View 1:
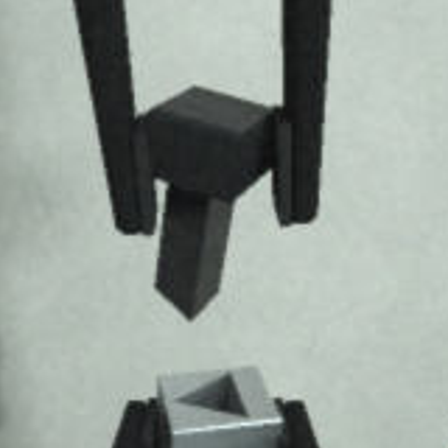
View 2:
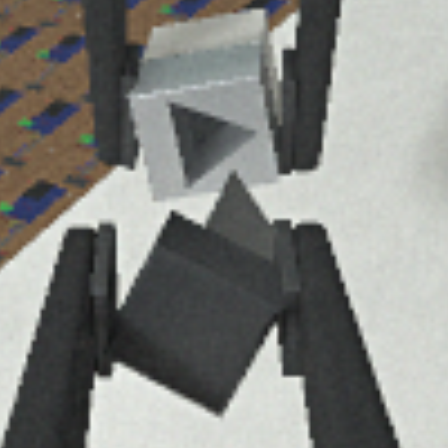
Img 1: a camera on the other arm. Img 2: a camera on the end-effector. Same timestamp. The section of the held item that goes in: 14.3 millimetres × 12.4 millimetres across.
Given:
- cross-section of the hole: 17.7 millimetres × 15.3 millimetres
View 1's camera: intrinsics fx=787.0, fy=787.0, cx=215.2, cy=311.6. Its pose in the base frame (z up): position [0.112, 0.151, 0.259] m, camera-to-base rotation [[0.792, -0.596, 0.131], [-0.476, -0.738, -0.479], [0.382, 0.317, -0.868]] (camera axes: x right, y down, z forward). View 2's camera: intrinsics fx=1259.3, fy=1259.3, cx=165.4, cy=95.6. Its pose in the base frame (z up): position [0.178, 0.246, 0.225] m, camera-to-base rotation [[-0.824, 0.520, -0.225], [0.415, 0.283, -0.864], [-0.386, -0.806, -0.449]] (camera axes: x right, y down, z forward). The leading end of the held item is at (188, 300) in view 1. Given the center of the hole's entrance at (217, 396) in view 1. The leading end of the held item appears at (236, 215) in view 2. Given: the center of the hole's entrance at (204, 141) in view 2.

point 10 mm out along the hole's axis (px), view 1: (218, 359)
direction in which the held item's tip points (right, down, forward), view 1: [-0.14, 0.83, 0.54]
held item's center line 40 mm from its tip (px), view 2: (190, 326)
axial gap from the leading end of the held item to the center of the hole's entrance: 22.4 mm
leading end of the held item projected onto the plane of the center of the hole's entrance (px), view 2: (242, 161)
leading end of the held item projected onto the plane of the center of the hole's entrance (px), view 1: (186, 386)
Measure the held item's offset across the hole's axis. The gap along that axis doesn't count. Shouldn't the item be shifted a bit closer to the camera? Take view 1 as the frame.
Yes
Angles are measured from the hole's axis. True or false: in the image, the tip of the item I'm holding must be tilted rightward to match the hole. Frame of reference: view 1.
True
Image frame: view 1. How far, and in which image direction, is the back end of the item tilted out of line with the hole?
7° to the right
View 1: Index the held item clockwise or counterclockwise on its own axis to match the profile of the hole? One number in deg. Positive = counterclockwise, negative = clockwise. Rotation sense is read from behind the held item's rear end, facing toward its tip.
36
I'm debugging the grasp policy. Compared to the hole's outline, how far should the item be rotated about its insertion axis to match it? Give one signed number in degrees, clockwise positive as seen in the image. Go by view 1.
-36°
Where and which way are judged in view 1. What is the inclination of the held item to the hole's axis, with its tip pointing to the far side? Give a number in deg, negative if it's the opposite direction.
3
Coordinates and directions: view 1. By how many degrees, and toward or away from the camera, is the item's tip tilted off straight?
3 degrees, away from the camera.
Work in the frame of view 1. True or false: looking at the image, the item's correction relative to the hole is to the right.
True
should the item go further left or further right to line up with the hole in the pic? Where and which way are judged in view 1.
further right
